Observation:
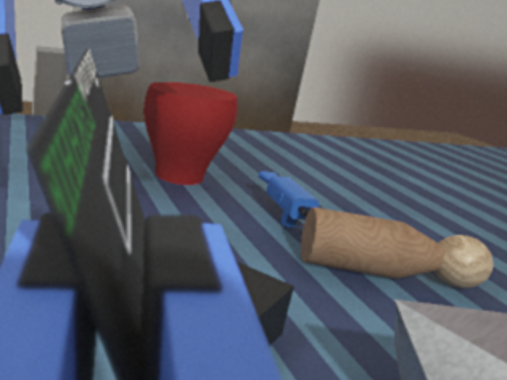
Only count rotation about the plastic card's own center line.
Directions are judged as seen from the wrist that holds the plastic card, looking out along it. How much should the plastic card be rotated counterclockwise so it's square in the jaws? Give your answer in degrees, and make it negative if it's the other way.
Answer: -19

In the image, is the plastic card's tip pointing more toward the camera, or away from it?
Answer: away
